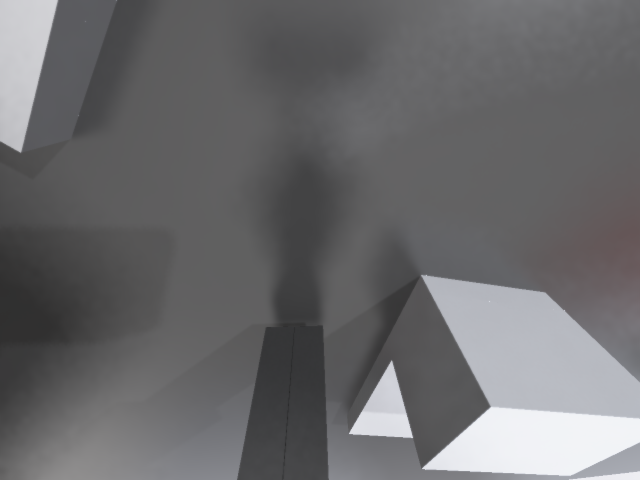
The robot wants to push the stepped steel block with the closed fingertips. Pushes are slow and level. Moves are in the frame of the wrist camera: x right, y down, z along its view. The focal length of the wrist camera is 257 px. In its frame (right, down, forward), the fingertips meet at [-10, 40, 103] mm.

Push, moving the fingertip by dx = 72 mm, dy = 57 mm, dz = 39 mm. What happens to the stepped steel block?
It slides, and turns counterclockwise by about 45° (seen from above).

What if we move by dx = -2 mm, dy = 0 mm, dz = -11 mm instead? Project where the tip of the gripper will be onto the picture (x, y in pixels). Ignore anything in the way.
[288, 351]

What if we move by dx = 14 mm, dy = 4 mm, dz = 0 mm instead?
[329, 349]
